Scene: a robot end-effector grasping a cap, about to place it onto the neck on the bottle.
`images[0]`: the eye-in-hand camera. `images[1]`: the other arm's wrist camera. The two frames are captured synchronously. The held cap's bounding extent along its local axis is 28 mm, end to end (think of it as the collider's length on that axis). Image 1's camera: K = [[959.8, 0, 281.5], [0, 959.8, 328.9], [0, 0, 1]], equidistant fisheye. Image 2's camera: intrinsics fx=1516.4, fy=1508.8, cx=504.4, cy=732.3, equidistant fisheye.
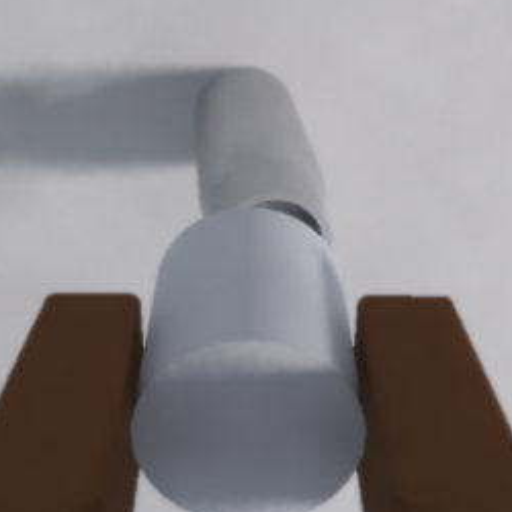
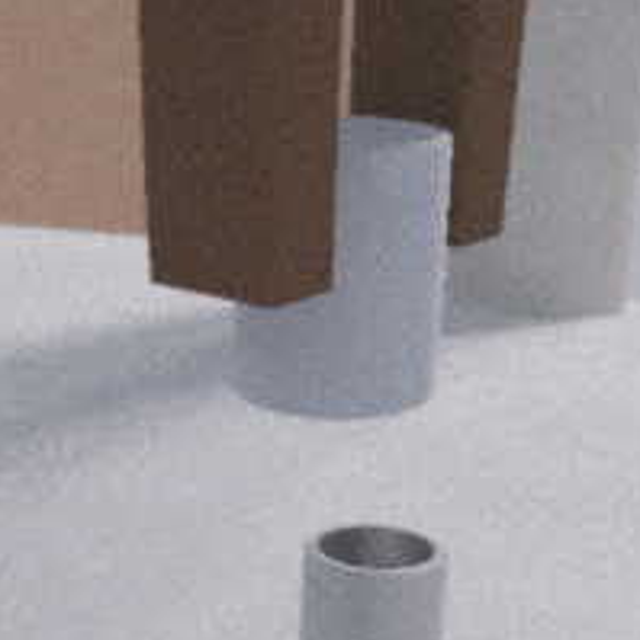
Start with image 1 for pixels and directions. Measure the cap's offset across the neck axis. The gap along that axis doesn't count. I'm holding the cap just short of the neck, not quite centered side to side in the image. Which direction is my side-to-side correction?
Rightward.

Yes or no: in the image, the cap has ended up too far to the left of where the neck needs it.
Yes

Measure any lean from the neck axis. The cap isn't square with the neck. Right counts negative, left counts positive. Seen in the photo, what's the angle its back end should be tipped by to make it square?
-5°

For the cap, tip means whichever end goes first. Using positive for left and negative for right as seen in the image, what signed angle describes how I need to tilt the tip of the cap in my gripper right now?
5°

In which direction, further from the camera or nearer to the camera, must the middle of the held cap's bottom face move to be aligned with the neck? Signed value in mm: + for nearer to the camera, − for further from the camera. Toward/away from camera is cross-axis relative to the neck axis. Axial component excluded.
-4.4

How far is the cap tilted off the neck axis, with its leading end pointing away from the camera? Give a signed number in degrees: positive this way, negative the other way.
0

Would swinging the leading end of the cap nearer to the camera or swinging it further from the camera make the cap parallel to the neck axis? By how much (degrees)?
0°

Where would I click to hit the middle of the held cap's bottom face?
[249, 291]

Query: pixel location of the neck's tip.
[274, 245]

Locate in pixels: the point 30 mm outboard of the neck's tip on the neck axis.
[301, 364]

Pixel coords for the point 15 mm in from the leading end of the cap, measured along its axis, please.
[248, 362]

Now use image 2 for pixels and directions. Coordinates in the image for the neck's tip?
[376, 547]

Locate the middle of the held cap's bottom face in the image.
[334, 385]

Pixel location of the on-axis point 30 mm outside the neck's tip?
[394, 288]

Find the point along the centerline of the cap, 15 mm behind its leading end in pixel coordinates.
[339, 251]

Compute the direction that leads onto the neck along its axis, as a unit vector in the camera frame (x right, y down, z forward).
[-0.10, 0.88, 0.46]

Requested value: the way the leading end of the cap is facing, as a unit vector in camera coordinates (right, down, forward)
[-0.07, 0.84, 0.53]

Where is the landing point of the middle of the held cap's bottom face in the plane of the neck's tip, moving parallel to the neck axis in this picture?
[325, 551]

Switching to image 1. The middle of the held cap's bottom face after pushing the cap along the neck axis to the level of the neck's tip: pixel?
[238, 223]
